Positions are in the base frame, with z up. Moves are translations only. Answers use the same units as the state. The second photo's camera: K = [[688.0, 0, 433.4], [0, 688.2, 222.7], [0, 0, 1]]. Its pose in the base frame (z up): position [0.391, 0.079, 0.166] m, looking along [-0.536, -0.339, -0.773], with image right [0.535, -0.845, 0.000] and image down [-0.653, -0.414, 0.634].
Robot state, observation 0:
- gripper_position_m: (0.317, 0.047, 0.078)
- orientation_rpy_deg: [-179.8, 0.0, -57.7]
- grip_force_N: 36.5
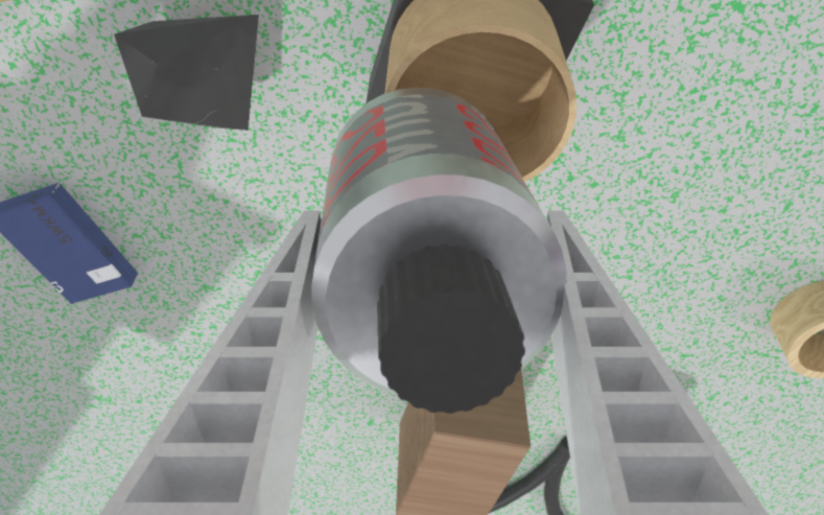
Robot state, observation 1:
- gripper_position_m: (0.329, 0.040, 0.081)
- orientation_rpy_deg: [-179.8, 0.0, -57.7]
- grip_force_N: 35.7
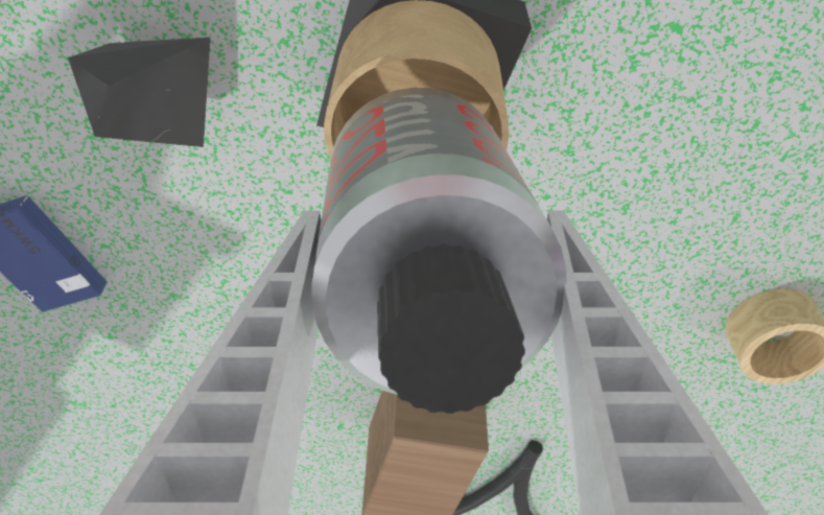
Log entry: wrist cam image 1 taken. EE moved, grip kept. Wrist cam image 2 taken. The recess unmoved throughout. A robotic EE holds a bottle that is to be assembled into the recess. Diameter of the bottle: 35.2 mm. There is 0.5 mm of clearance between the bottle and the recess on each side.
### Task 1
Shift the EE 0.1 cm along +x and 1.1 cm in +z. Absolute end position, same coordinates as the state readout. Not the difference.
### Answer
(0.330, 0.040, 0.092)

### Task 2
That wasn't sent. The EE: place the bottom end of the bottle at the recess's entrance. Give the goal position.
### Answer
(0.331, 0.041, 0.072)
